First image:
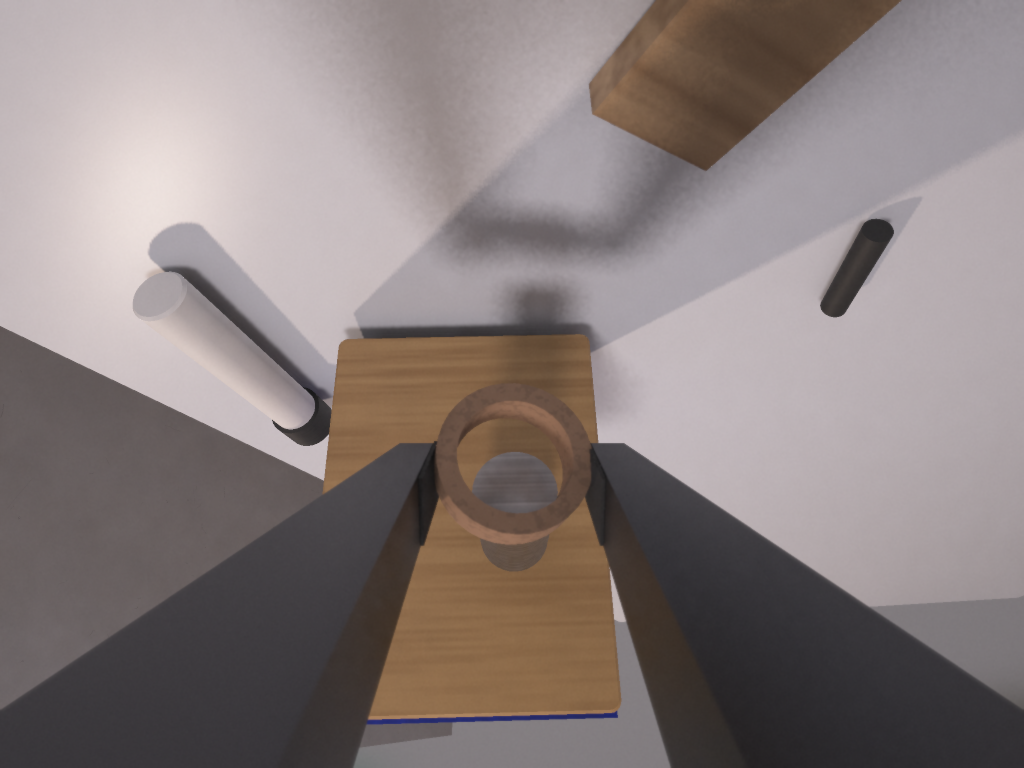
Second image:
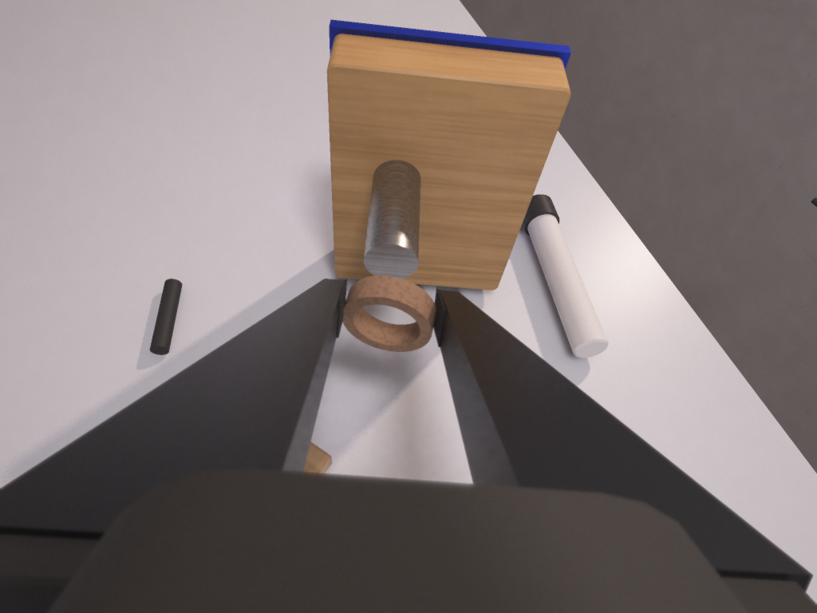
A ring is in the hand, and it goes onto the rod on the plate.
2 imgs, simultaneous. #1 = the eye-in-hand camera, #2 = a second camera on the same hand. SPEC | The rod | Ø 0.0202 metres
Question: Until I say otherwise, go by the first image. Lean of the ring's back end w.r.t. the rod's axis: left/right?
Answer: Right
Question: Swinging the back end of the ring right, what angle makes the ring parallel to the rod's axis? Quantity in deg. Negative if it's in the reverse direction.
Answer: -9
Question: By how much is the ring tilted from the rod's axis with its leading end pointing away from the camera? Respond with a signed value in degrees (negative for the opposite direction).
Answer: 0
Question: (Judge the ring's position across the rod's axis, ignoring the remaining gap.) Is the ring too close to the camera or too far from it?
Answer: Too close
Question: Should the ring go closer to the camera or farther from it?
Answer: Farther
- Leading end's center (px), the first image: [508, 469]
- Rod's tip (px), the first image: [514, 492]
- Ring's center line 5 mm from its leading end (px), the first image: [512, 461]
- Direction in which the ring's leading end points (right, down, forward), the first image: [-0.16, 0.43, 0.89]
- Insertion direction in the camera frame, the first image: [0.00, 0.44, 0.90]
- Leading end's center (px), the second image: [392, 304]
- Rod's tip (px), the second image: [391, 262]
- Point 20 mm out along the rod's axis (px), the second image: [387, 306]
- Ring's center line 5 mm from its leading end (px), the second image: [389, 316]
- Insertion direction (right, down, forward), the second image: [0.03, -0.81, 0.58]
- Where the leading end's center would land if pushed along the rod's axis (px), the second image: [395, 261]
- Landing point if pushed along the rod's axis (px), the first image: [508, 496]
